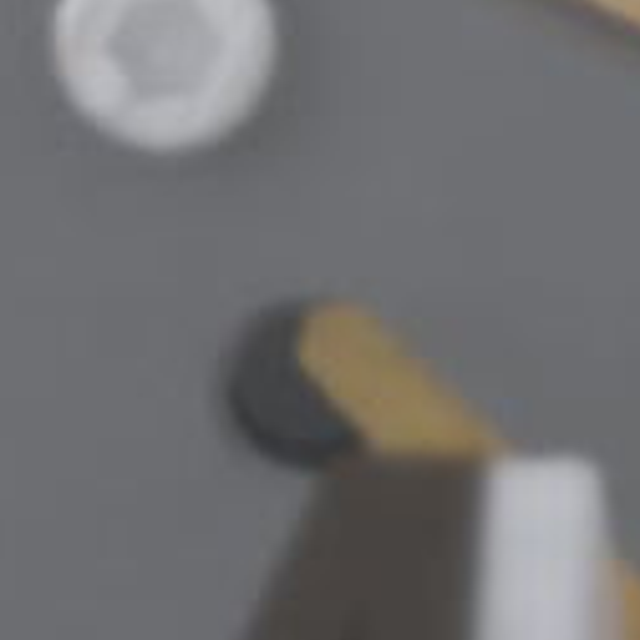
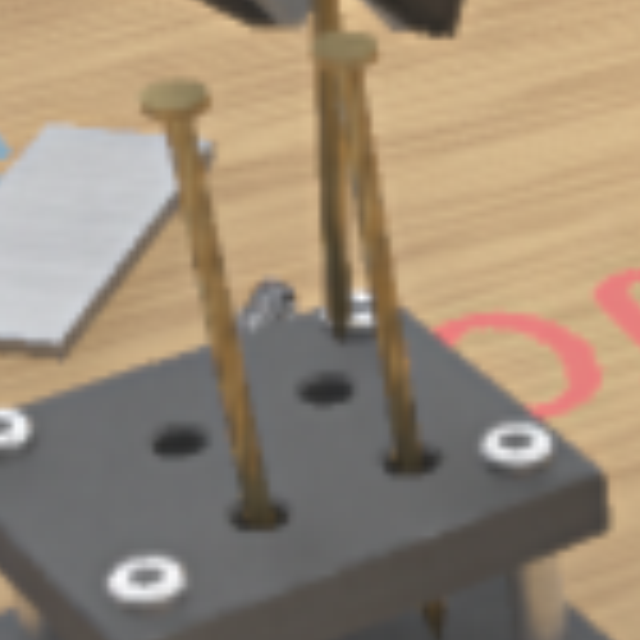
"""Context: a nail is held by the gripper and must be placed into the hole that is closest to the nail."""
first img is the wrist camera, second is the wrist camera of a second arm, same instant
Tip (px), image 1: (312, 316)
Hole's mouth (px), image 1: (312, 395)
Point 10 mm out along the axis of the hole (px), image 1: (315, 447)
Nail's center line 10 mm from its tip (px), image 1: (399, 404)
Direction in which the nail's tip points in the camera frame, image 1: [-0.35, -0.32, 0.88]
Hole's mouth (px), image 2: (327, 388)
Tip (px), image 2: (339, 342)
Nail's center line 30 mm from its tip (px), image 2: (327, 60)
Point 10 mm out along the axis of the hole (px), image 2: (309, 286)
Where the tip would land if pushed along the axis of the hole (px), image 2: (345, 374)
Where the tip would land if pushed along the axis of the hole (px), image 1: (311, 302)
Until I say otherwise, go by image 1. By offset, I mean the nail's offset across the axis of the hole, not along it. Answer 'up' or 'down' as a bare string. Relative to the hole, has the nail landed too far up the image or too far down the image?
up
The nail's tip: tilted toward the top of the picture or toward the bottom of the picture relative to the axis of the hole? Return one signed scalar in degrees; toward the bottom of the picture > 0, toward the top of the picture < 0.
-7
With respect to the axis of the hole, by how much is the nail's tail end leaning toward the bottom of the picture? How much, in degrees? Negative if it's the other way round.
7
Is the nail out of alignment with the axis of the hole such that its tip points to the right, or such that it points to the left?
Left
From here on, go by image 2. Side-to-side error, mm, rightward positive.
1.8 mm
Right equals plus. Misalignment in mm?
1.8 mm
